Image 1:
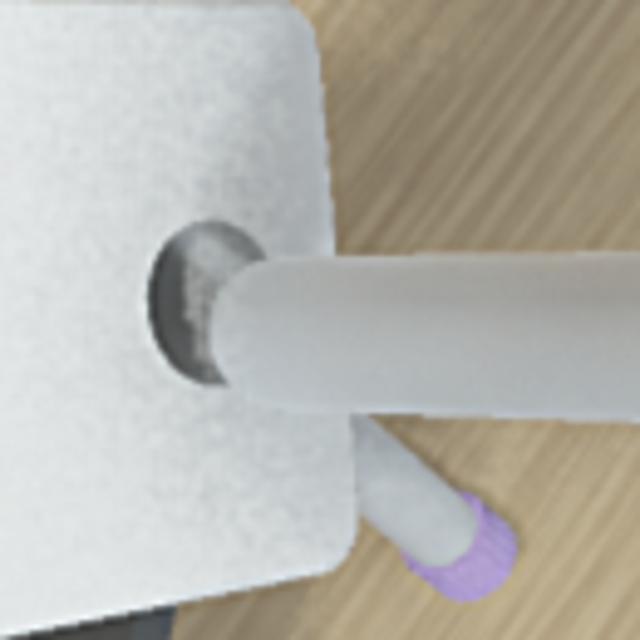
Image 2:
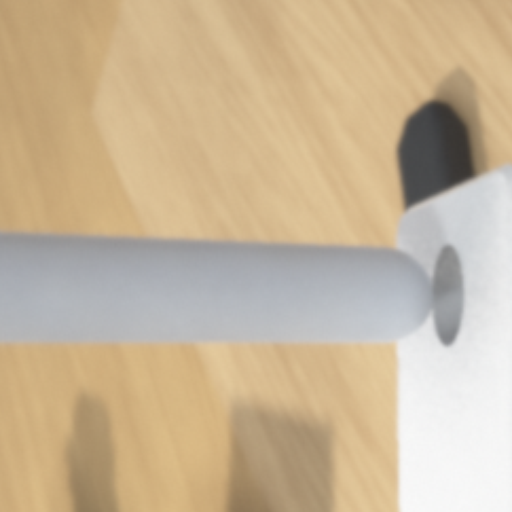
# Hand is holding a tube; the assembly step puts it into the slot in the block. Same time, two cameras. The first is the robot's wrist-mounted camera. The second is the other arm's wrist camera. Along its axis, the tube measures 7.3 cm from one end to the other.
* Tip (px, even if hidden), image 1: (239, 333)
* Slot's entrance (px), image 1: (215, 303)
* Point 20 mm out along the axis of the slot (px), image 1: (474, 304)
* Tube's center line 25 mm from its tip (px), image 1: (568, 336)
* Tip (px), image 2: (430, 295)
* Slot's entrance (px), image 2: (447, 295)
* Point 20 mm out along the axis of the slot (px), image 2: (208, 285)
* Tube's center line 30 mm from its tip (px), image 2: (40, 288)
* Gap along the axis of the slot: 2.0 mm
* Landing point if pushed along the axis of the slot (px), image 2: (452, 296)
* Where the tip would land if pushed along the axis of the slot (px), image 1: (215, 332)
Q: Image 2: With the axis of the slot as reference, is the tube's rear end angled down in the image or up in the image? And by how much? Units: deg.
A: Down, 1 degree
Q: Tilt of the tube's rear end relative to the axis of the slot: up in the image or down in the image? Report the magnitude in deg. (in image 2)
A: Down, 1 degree
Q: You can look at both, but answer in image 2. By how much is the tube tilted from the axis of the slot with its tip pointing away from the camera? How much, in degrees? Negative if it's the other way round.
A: 0
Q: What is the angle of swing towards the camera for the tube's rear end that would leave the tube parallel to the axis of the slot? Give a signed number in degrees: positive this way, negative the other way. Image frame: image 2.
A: 0
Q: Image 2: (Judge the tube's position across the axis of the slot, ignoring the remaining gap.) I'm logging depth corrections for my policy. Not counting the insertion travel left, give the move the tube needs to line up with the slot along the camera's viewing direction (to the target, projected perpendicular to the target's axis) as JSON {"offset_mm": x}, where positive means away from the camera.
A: {"offset_mm": 1.6}
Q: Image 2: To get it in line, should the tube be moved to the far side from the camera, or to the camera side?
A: To the far side from the camera, 1.6 mm.
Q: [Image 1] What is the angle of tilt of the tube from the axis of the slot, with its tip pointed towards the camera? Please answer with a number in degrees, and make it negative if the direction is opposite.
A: -1
